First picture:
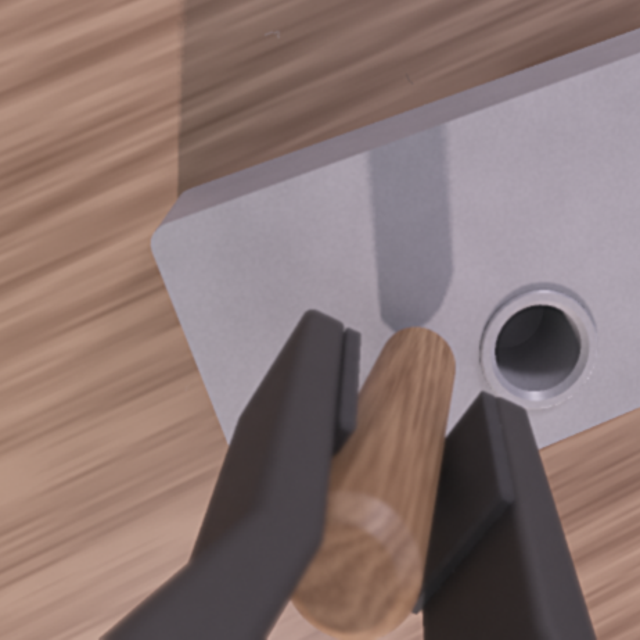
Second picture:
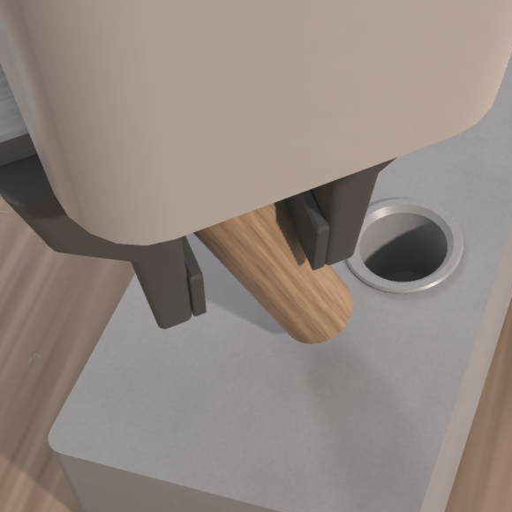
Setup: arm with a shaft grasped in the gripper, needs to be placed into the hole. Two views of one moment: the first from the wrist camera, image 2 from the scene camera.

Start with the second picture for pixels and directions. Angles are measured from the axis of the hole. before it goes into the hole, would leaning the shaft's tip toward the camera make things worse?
no
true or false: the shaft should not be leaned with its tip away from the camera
true
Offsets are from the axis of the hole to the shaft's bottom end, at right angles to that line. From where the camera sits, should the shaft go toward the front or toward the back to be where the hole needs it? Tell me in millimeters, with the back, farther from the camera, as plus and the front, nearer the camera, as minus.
+18.4 mm
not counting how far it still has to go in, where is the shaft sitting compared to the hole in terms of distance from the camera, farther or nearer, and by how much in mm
nearer, 18.4 mm
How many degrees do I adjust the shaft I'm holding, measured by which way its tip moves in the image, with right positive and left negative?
-17.0°
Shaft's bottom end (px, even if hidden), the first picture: [418, 362]
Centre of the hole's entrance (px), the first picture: [540, 350]
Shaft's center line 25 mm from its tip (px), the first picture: [400, 415]
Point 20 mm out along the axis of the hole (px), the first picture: [584, 403]
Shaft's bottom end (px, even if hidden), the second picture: [321, 313]
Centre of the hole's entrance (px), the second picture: [403, 242]
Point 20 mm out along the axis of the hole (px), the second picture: [401, 176]
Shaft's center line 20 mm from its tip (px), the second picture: [280, 266]
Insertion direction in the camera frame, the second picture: [-0.01, 0.61, 0.79]
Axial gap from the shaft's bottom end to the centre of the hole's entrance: 3.6 mm
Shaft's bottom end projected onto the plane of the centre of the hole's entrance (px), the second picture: [322, 324]
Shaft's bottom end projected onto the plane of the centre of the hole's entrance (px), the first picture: [414, 353]
